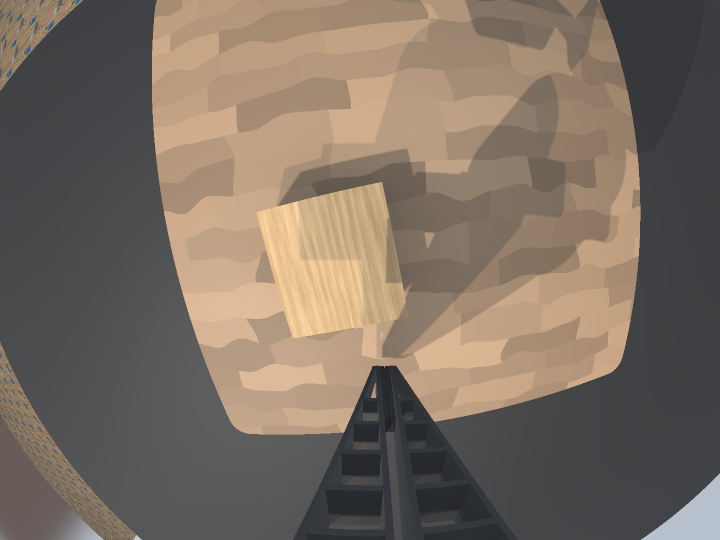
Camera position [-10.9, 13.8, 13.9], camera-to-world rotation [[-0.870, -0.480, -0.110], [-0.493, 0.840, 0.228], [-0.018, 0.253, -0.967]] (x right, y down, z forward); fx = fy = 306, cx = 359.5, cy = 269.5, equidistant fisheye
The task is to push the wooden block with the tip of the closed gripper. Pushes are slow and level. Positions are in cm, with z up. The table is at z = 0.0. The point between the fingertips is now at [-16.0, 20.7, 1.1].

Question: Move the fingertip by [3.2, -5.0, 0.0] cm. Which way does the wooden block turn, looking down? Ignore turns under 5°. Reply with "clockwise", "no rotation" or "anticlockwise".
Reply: anticlockwise

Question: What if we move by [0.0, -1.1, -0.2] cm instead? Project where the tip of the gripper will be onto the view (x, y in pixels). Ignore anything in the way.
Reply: [396, 353]

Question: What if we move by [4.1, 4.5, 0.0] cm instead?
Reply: [274, 396]
